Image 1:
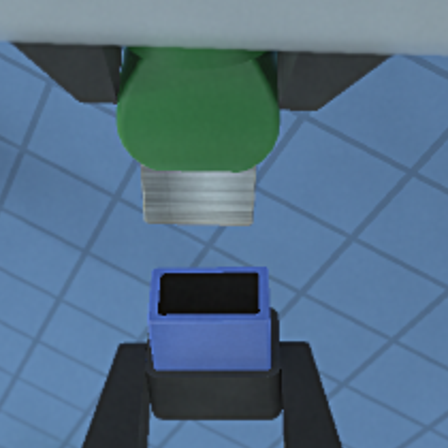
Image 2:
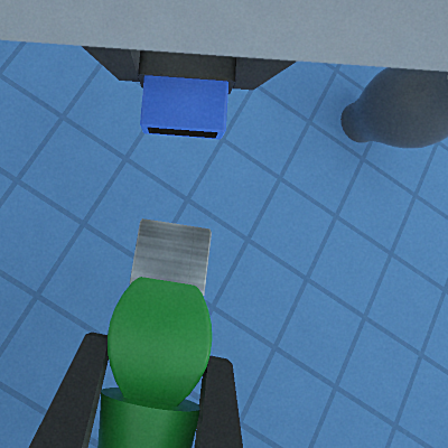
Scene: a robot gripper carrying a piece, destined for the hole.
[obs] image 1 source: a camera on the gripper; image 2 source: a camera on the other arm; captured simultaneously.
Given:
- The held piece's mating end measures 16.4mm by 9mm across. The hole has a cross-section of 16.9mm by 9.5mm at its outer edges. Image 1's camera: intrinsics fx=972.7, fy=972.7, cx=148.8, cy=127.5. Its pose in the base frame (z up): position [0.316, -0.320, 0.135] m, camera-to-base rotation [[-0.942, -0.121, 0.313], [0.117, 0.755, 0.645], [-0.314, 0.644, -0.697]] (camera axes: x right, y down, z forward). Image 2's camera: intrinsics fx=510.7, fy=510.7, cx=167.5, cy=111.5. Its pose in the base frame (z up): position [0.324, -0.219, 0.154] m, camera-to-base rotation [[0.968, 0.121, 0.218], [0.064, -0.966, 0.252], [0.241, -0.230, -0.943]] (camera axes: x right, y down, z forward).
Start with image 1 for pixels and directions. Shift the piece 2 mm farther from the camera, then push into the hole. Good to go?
Not yet. Tilt the piece's rear end 3° left and 9° farther from the camera, pivoting on its tip. Then make that move, and push it straight in.
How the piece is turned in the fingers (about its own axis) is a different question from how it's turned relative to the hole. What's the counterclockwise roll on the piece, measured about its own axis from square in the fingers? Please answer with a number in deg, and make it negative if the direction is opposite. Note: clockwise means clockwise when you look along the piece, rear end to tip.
0
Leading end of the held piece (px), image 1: x=199, y=203
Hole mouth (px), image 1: x=208, y=293
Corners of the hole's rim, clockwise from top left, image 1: x=160, y=273, x=258, y=271, x=259, y=314, x=157, y=315
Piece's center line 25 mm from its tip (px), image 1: x=198, y=84
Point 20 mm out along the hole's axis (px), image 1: x=201, y=204
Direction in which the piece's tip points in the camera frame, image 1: [0.04, 0.69, 0.72]
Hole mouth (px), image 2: x=182, y=132
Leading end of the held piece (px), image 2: x=175, y=226
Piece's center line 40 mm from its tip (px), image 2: x=147, y=421
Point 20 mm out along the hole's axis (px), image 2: x=176, y=215
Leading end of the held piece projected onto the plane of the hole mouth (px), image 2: x=182, y=131
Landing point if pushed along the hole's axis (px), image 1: x=208, y=302
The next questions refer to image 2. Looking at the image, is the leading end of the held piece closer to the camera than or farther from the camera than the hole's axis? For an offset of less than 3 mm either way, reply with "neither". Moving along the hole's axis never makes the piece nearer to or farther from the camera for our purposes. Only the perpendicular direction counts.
neither
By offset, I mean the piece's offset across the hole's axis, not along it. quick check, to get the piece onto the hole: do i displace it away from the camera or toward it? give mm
away from the camera, 2 mm
